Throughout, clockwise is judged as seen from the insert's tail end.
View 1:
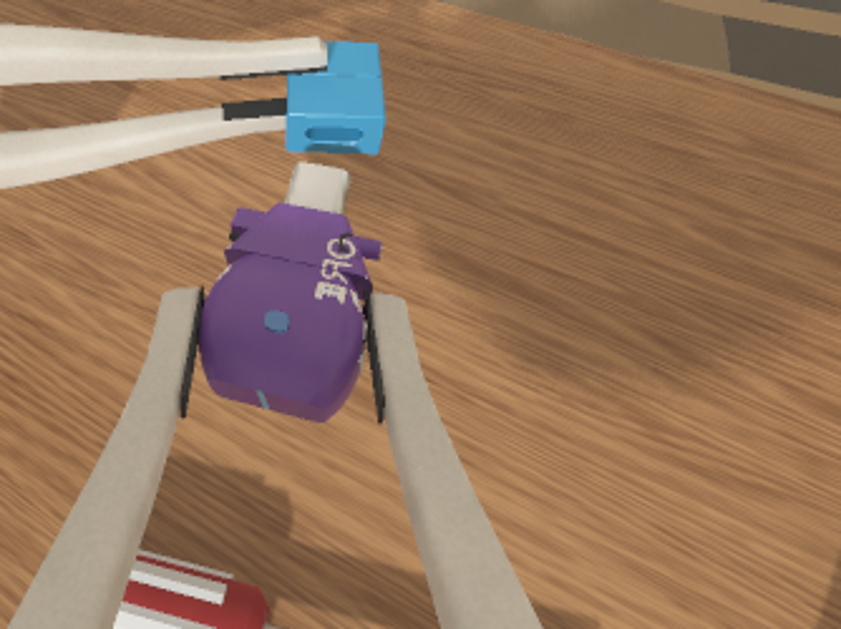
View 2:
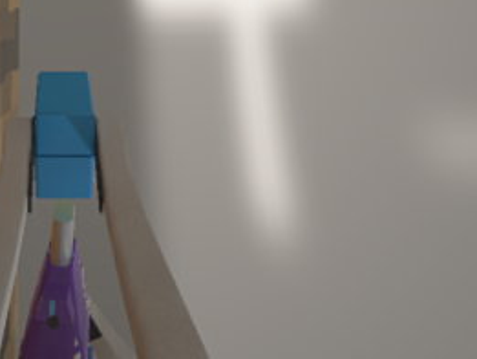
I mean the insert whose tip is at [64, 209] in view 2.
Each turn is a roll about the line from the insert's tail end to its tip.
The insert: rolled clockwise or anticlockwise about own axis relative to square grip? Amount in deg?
6.7° anticlockwise
